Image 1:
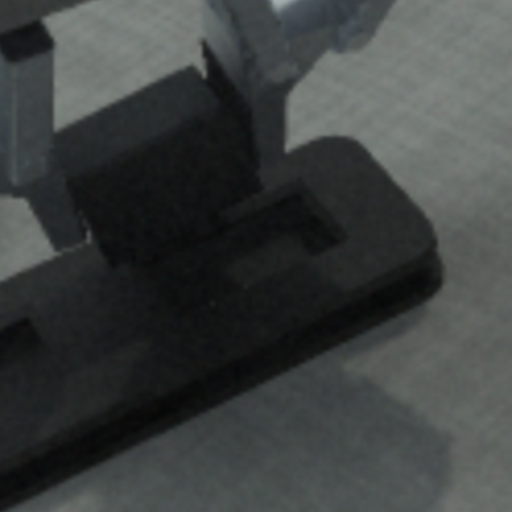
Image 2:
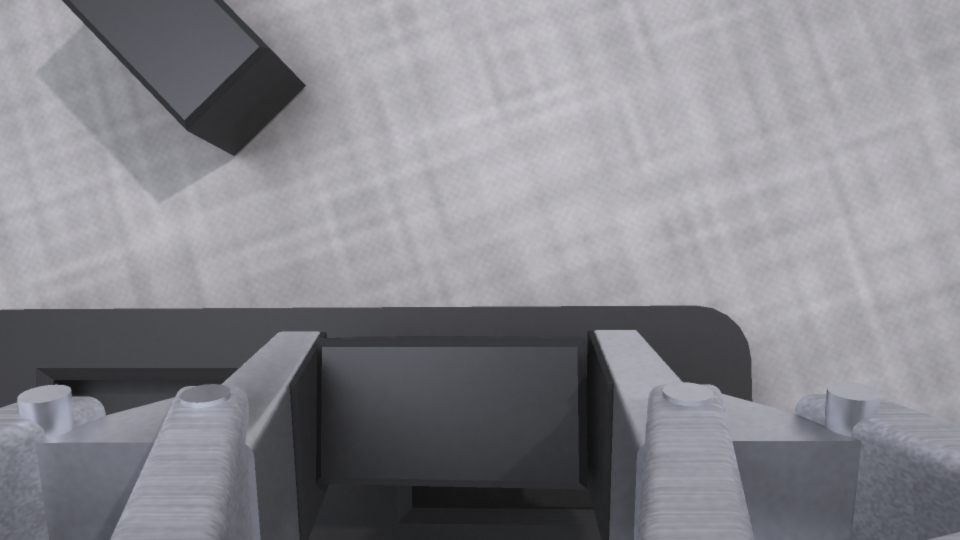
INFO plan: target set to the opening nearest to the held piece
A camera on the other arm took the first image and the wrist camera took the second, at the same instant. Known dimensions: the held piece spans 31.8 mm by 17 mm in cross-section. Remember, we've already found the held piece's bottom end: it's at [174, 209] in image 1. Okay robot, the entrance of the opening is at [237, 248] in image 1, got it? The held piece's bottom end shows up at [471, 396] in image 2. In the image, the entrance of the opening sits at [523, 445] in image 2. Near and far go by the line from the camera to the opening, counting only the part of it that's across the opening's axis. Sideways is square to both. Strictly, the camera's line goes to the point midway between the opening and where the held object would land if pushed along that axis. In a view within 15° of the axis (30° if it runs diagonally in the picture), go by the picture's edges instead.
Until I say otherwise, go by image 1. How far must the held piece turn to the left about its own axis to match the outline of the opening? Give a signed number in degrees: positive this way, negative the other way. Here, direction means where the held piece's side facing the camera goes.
0
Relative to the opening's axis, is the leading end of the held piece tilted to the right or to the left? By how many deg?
right, 4°
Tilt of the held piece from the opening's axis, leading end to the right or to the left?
right
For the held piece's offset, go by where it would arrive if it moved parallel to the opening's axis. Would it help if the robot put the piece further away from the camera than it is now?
No
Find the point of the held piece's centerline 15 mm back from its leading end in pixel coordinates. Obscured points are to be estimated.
[145, 150]
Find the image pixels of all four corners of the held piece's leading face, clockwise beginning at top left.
[88, 225], [228, 153], [259, 192], [116, 267]
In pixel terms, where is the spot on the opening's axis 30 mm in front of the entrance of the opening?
[193, 126]
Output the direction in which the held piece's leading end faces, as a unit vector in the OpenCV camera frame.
[0.14, 0.66, 0.74]
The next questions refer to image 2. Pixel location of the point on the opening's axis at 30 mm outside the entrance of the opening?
[523, 486]
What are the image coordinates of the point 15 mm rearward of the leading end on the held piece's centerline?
[456, 406]
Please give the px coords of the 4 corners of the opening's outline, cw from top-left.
[410, 380], [637, 380], [639, 512], [410, 510]
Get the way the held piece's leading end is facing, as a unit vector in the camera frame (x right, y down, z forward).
[0.13, 0.07, 0.99]
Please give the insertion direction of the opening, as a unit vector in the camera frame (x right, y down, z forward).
[0.06, 0.06, 1.00]
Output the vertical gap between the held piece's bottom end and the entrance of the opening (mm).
8.5 mm
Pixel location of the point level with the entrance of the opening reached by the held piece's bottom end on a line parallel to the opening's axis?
[475, 391]
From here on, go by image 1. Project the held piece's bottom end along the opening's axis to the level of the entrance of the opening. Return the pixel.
[186, 241]
